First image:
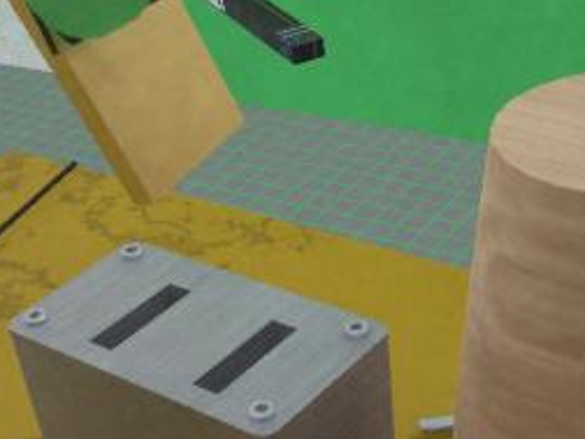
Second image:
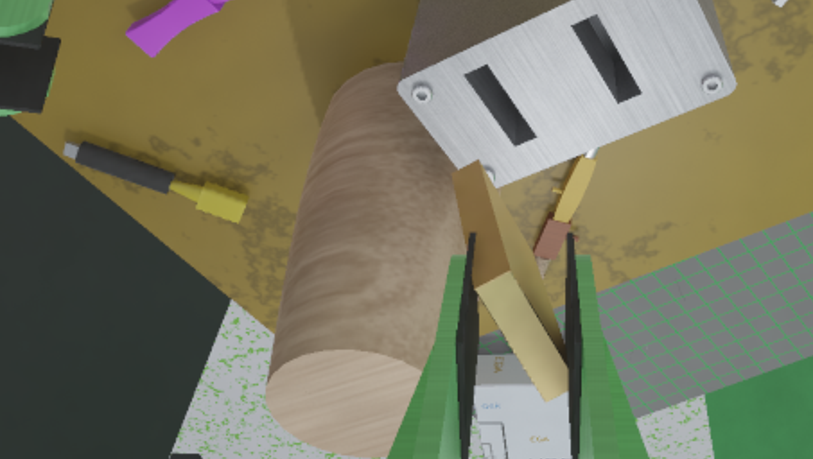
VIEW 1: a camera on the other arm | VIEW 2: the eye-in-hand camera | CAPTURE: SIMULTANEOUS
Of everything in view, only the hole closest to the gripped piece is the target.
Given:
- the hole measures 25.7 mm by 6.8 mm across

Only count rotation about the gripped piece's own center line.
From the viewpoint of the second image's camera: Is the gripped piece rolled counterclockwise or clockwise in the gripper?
counterclockwise
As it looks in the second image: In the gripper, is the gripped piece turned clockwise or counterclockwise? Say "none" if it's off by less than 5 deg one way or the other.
counterclockwise
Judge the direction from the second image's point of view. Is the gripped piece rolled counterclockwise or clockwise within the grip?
counterclockwise
